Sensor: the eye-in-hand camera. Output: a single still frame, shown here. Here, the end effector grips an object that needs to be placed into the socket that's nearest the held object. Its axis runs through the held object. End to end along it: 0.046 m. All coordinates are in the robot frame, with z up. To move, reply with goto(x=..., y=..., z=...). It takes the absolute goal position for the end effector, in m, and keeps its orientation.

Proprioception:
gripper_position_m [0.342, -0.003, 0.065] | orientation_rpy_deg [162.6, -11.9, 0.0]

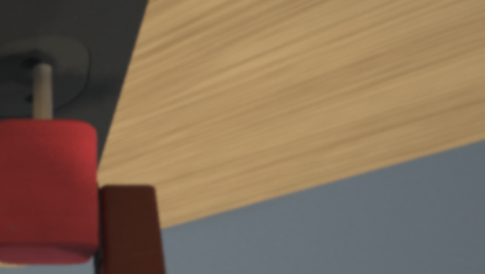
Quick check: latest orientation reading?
[162.6, -11.9, 0.0]
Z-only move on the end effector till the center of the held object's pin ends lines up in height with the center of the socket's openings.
goto(x=0.342, y=-0.003, z=0.060)
